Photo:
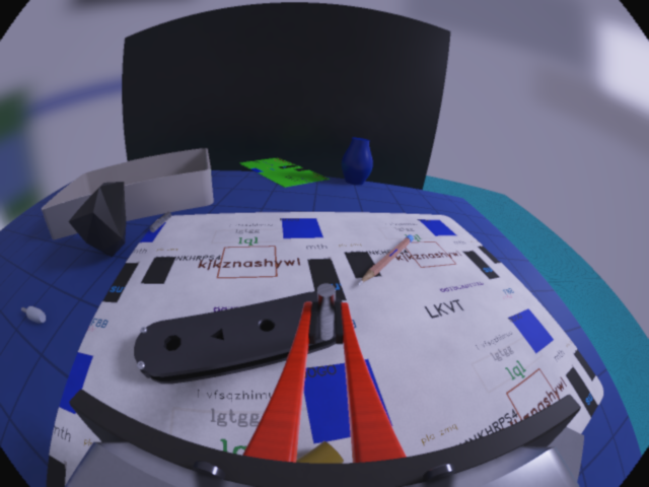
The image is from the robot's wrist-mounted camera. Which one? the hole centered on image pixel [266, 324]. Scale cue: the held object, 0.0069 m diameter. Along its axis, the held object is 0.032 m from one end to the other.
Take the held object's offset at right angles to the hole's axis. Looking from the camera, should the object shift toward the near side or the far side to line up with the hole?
Far side
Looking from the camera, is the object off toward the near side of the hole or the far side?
Near side
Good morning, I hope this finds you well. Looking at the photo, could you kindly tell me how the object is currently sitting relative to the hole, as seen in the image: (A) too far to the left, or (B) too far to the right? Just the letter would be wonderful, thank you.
B
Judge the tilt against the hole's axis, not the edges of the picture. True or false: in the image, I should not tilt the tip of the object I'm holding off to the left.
False
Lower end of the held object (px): (325, 334)
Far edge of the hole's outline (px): (267, 319)
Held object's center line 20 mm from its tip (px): (326, 309)
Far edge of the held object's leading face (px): (325, 328)
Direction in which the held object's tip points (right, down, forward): [0.00, 0.80, 0.59]
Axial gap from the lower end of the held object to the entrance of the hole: 3 mm
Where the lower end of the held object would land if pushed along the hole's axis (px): (325, 337)
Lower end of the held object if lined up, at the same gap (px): (266, 320)
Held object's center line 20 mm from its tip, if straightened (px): (330, 306)
